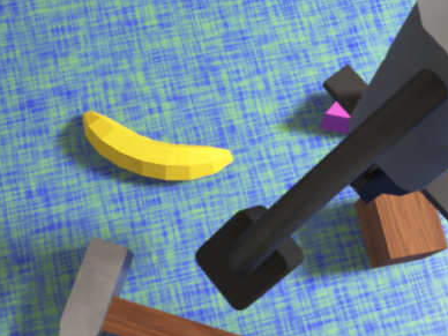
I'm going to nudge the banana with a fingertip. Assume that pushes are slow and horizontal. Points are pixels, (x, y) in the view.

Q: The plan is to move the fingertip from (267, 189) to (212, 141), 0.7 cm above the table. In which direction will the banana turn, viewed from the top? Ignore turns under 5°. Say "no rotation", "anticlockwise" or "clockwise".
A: anticlockwise
